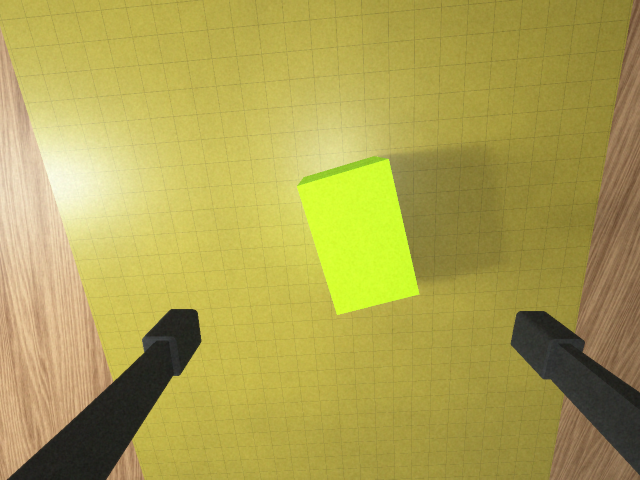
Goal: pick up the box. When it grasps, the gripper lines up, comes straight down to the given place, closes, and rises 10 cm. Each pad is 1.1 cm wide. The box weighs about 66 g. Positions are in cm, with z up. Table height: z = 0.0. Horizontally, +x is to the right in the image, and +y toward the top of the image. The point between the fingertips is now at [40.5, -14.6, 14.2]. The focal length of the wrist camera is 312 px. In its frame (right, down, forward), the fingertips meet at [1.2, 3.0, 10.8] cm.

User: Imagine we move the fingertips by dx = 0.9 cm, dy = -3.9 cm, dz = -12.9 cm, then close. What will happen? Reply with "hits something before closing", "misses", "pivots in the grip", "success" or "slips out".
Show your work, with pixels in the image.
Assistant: Open fingertips: [280, 279] and [419, 280]
Their height above the table: 1.2 cm
Way in: clear.
The fingers overlap it by 4.4 cm from their tips.
They meet a corner or a slope.
That's too steep for friction to hold.
Answer: slips out
